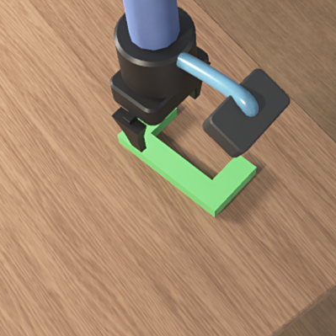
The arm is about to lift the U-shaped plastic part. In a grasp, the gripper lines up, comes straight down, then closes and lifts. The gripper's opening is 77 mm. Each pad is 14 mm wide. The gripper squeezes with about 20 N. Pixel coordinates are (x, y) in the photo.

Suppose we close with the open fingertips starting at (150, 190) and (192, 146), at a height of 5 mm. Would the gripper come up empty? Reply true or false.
false
